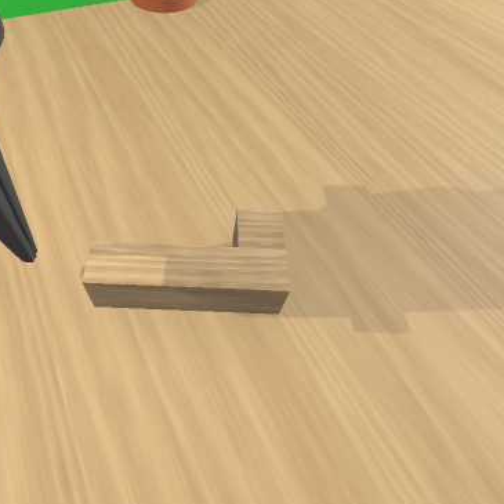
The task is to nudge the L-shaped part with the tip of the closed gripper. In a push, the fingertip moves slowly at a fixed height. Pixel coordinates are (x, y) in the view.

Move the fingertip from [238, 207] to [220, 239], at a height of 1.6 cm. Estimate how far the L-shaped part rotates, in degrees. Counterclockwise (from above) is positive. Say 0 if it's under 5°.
0
